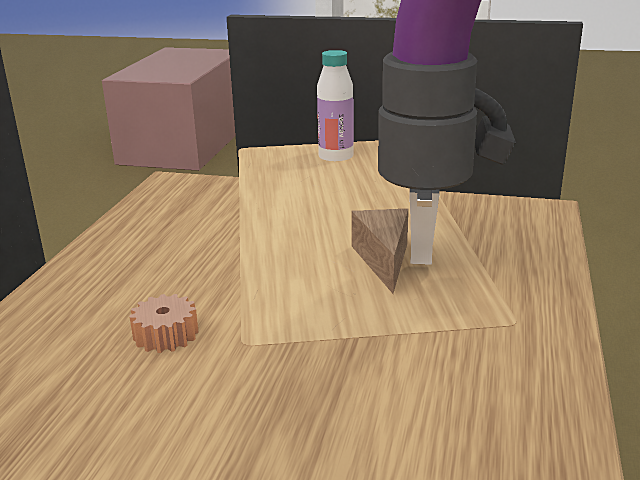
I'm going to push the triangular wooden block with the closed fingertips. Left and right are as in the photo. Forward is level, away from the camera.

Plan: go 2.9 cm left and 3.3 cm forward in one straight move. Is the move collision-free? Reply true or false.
false
